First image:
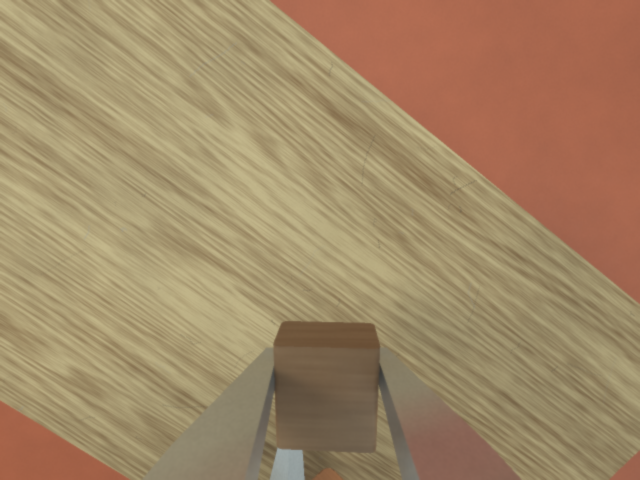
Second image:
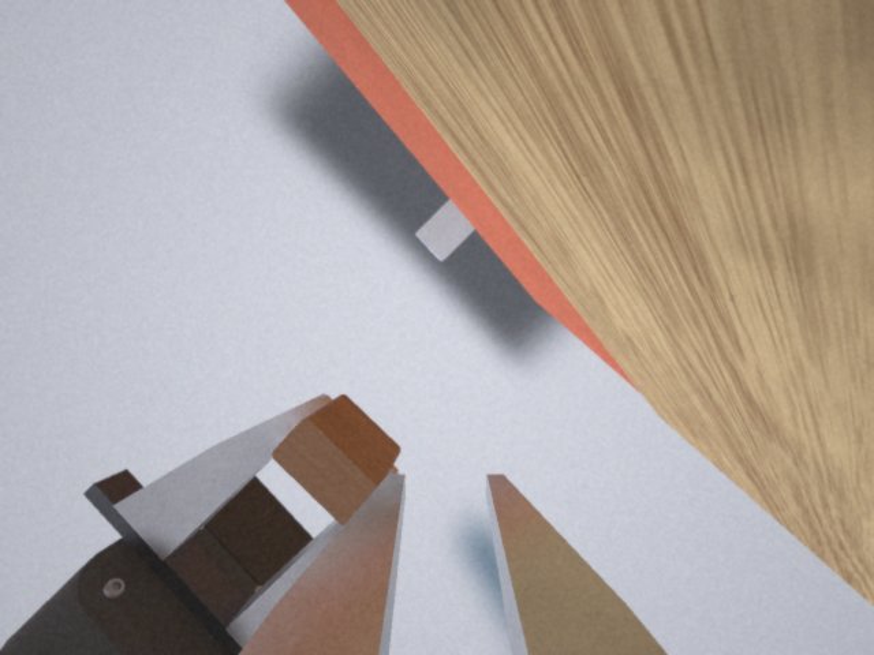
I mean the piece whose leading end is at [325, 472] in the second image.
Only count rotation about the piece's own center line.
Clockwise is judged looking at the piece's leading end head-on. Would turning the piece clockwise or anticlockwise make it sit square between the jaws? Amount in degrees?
Clockwise, 3°

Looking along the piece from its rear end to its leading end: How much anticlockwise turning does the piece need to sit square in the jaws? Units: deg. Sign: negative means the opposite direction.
3

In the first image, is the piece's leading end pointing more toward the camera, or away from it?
Away
